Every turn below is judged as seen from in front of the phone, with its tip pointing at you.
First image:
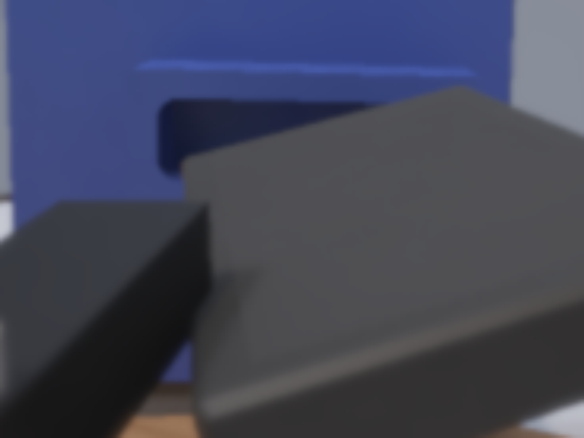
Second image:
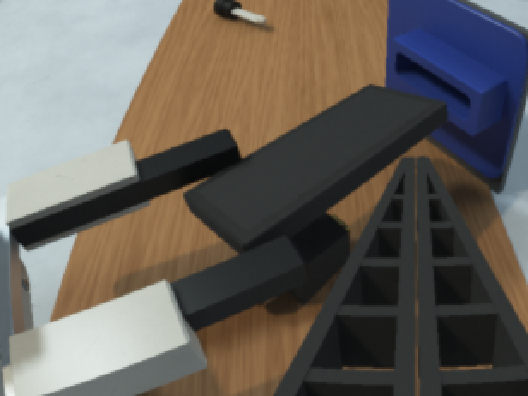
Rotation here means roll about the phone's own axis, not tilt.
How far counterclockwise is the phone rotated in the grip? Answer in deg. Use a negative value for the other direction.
-13.8

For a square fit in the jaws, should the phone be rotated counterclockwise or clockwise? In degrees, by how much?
counterclockwise, 13.8°
